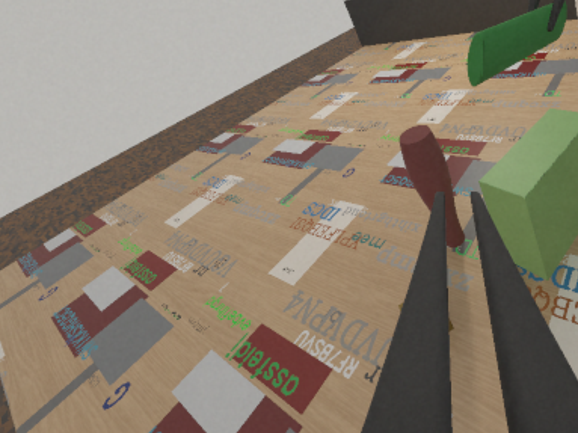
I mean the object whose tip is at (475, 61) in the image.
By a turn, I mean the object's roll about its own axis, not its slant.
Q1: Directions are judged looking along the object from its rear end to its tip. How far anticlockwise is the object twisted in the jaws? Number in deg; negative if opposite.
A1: 19
